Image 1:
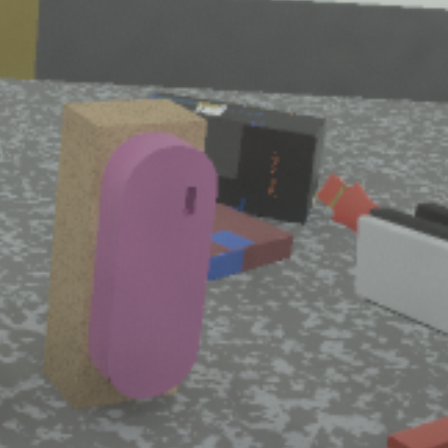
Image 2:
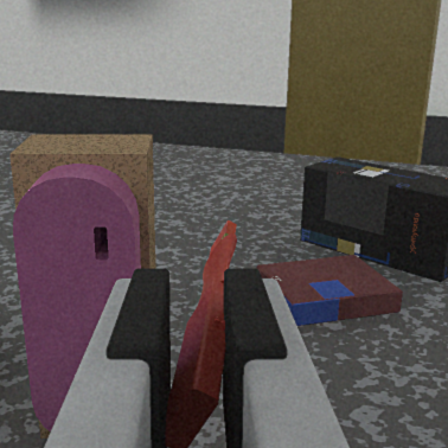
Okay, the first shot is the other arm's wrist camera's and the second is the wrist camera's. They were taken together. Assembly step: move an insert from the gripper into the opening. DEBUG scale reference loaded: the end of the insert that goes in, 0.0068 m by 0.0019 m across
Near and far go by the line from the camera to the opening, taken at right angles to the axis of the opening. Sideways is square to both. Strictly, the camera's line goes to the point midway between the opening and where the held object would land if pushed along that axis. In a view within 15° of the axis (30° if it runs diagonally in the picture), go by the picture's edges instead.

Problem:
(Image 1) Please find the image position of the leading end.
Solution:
[326, 186]
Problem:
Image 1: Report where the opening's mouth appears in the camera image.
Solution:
[190, 201]
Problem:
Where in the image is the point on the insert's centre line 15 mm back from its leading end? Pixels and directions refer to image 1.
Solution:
[358, 212]
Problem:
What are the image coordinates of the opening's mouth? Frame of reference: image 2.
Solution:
[101, 243]
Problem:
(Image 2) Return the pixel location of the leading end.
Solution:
[223, 236]
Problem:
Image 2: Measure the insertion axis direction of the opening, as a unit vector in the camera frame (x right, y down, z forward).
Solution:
[0.00, -0.38, 0.93]
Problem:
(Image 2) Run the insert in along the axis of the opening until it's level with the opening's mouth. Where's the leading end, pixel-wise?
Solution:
[220, 205]
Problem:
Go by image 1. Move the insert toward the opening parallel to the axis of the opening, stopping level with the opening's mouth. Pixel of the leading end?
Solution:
[282, 161]
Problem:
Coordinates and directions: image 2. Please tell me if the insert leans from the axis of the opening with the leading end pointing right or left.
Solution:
right
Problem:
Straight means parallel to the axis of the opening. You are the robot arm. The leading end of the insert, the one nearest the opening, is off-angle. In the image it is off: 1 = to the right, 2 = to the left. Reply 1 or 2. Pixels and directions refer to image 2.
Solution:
1
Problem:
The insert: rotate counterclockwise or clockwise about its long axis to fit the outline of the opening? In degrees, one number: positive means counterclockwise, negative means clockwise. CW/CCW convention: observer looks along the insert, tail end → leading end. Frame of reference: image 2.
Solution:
27.5
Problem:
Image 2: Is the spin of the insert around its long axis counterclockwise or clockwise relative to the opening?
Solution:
clockwise
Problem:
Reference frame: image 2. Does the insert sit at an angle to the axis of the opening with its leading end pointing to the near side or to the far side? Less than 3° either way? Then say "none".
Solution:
near side
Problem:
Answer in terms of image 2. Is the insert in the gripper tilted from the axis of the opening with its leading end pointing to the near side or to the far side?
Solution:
near side
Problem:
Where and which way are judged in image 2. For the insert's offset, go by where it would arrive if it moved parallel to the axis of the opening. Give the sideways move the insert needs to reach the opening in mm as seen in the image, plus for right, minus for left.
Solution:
-24.0 mm
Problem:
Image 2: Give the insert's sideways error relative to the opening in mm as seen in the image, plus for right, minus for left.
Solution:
+24.0 mm
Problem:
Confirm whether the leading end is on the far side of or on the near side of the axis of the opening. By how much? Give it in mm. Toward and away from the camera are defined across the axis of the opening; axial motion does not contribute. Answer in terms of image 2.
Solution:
near side, 12.8 mm
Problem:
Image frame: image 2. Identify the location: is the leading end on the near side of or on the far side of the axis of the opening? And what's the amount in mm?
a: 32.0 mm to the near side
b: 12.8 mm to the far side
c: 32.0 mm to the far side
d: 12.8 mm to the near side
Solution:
d
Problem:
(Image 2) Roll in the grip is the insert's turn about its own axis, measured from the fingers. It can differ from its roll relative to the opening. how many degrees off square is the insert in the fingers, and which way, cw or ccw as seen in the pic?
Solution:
27.3° cw
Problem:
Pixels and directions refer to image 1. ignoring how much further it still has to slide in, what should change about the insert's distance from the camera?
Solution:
make it closer
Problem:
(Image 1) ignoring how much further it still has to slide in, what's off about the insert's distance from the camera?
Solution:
it's too far
